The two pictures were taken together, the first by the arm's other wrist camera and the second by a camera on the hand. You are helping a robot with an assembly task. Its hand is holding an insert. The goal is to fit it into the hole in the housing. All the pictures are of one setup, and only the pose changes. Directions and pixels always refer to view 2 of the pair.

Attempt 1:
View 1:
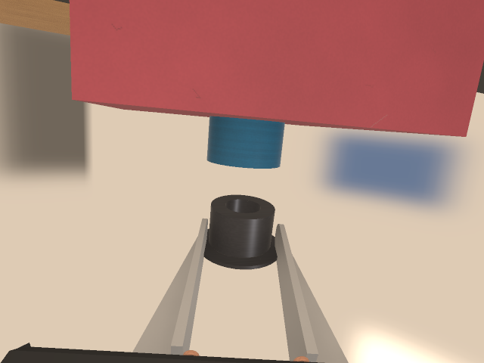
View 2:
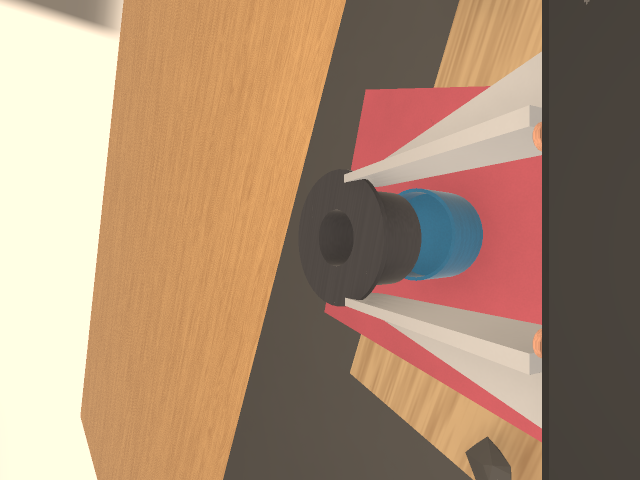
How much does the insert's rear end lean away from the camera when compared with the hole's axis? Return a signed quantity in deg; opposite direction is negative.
6

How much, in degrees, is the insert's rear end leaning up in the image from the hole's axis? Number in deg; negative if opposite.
0

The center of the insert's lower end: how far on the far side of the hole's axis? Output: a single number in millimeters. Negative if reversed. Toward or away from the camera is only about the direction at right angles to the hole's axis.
-4

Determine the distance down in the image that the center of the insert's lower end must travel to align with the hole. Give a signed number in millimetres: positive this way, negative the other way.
-2

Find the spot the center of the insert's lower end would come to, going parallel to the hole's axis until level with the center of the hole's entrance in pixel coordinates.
(420, 238)

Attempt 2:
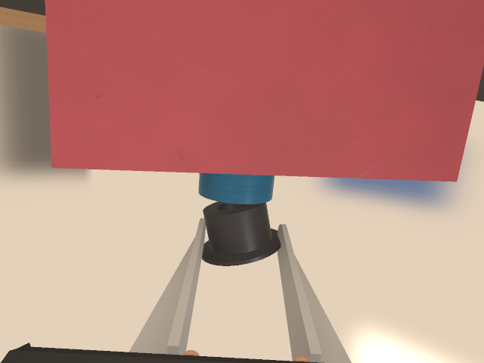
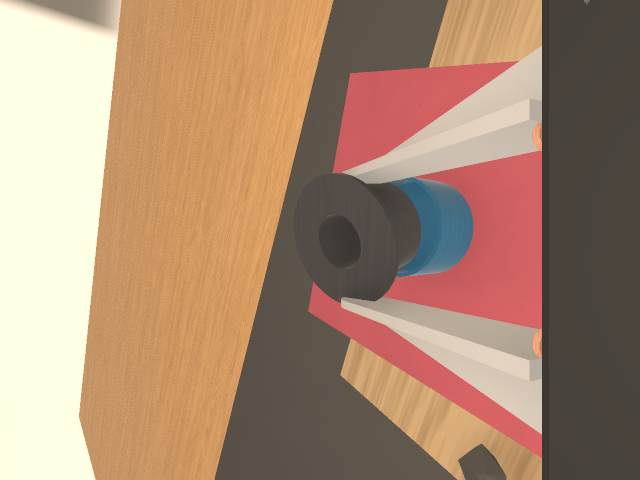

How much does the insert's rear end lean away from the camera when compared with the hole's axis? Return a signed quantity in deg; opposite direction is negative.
-2

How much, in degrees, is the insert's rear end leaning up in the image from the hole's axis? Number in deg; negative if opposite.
-15

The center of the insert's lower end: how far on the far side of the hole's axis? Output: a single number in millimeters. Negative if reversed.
3

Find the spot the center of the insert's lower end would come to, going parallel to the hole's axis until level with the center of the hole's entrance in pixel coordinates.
(392, 226)
